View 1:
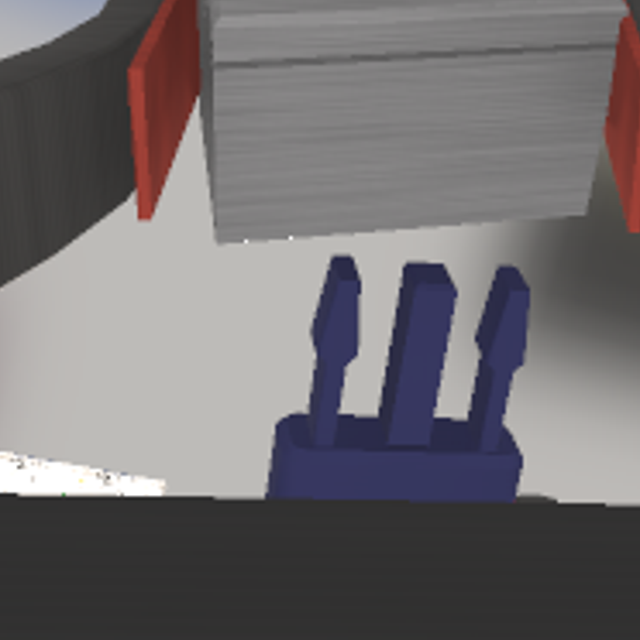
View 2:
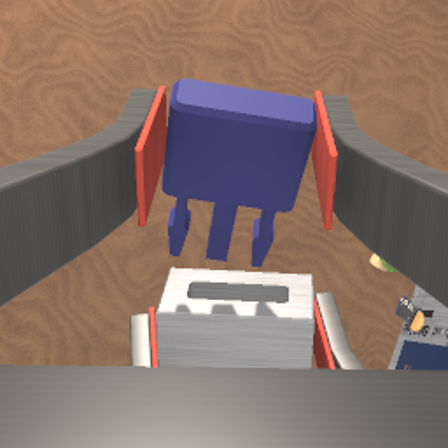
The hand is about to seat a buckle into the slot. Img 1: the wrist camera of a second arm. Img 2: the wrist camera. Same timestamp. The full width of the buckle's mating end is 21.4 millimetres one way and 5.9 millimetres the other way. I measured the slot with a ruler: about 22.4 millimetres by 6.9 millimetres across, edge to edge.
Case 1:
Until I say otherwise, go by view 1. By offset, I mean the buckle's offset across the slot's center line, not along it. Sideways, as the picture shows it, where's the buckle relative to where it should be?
Too far right

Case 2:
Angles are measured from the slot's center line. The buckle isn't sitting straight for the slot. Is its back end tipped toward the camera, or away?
Toward

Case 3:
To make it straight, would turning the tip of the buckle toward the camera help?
Yes

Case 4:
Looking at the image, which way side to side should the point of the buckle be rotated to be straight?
Left

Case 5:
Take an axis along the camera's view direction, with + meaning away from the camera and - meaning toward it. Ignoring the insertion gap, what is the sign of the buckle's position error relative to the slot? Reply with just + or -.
-

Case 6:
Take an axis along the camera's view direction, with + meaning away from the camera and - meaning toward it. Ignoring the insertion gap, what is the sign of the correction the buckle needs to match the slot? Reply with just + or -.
+

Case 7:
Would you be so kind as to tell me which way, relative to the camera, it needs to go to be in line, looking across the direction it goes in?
Away from the camera
